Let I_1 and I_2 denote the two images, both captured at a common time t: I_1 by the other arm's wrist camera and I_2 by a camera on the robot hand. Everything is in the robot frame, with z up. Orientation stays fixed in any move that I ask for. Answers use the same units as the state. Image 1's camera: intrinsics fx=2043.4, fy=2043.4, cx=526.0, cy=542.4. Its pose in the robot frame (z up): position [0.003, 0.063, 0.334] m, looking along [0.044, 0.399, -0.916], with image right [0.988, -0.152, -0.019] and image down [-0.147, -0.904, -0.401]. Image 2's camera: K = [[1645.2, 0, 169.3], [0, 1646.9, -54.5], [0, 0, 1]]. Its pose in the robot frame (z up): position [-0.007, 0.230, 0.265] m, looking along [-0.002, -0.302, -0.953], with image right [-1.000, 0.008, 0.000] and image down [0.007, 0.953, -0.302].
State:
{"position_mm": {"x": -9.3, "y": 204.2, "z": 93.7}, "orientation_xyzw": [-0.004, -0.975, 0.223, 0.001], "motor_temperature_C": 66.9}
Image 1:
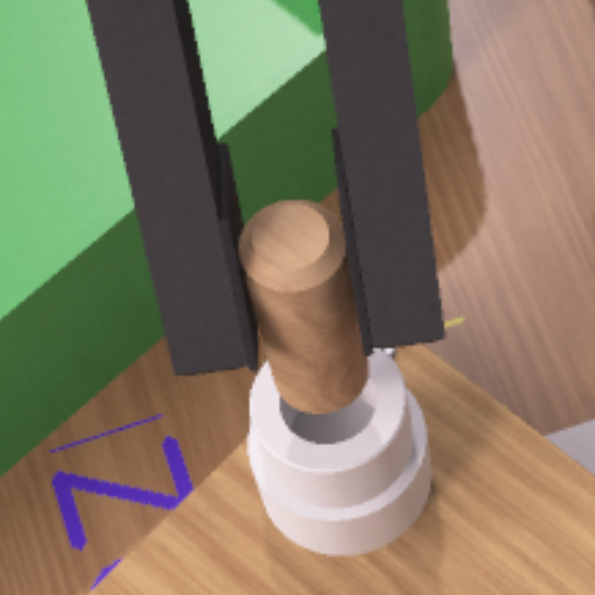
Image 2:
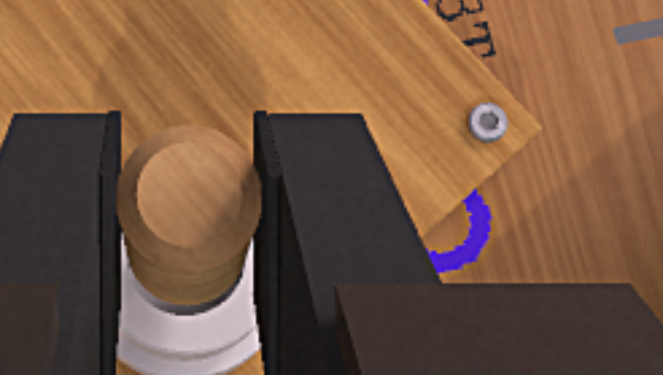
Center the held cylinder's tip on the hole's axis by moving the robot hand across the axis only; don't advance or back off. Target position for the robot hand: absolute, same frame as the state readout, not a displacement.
{"x": -9.3, "y": 204.2, "z": 93.7}
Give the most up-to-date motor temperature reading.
66.9 C
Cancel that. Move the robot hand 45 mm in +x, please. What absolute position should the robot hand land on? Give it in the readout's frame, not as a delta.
{"x": 35.7, "y": 204.2, "z": 93.7}
